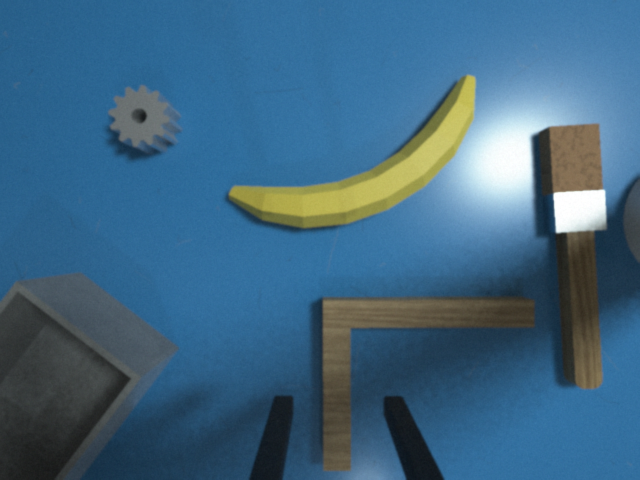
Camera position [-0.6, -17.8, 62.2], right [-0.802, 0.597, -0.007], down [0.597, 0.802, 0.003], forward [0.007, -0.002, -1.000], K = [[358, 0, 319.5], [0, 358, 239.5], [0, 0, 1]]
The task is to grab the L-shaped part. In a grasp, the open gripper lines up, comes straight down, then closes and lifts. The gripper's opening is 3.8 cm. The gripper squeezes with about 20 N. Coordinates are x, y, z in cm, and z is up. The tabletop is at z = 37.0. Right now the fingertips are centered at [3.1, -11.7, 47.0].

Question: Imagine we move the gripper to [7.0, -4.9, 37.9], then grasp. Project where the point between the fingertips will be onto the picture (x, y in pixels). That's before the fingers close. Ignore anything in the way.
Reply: [345, 457]

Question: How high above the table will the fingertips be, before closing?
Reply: 0.9 cm

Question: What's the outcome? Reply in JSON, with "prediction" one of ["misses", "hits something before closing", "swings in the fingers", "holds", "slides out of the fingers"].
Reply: {"prediction": "holds"}

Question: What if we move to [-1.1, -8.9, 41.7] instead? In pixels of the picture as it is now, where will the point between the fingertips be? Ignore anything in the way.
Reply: [422, 358]

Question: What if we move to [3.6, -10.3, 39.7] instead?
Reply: [340, 374]
